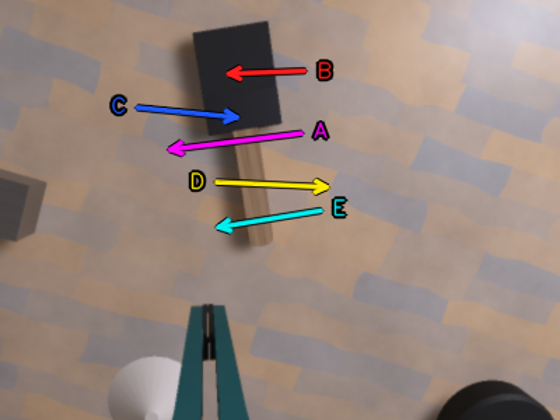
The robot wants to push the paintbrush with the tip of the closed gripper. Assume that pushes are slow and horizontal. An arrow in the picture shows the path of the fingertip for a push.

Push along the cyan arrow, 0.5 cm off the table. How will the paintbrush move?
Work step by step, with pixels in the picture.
The push goes from (320, 210) to (218, 227).
In the picture, it goes mostly left.
The center of mass is at (242, 118).
The push's line passes below the center of mass.
Pushing left, below the center of mass, turns it clockwise.
Answer: It slides, and turns clockwise by about 25° (seen from above).
